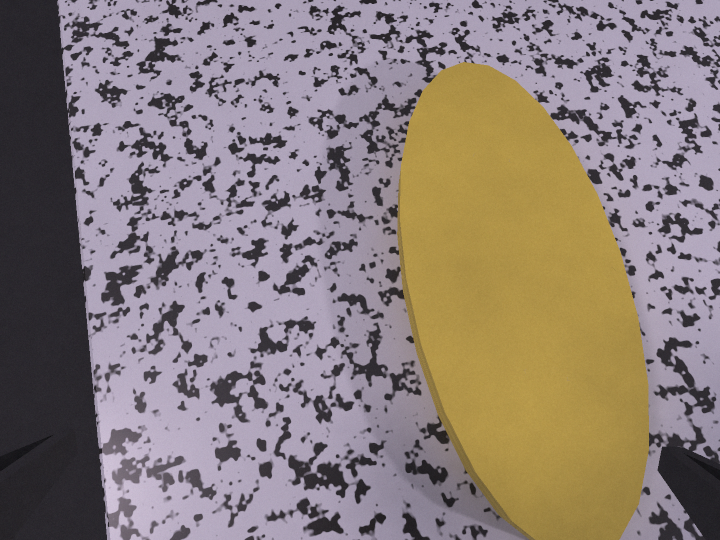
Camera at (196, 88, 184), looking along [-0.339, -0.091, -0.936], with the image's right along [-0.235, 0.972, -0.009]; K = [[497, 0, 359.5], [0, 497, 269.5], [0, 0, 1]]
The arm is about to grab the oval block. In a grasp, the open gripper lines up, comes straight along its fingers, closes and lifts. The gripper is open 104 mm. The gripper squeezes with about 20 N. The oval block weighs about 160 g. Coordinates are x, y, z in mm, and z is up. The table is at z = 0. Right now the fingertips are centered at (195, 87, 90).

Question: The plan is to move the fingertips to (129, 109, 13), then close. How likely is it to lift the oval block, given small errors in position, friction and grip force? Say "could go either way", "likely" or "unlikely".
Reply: unlikely

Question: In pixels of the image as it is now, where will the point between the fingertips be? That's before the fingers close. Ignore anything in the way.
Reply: (463, 281)
